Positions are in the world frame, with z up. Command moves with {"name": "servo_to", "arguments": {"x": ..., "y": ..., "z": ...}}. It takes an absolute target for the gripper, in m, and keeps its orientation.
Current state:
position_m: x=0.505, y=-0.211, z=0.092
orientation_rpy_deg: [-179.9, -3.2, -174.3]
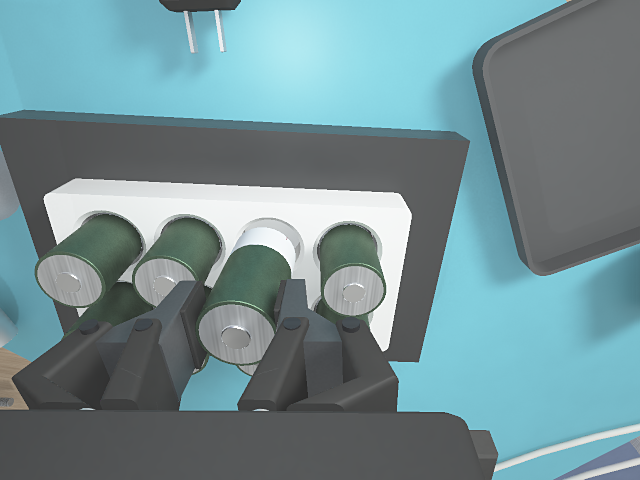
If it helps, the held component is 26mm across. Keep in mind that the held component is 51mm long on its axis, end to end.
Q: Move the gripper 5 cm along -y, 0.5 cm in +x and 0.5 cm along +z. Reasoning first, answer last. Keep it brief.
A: Now at x=0.505, y=-0.211, z=0.092
Move by x=0.005, y=-0.050, z=0.005
x: 0.505 + 0.005 = 0.510
y: -0.211 - 0.050 = -0.261
z: 0.092 + 0.005 = 0.097
Final answer: {"name": "servo_to", "arguments": {"x": 0.510, "y": -0.261, "z": 0.097}}
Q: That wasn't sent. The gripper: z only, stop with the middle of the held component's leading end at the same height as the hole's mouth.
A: {"name": "servo_to", "arguments": {"x": 0.505, "y": -0.211, "z": 0.078}}
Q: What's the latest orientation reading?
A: [-179.9, -3.2, -174.3]
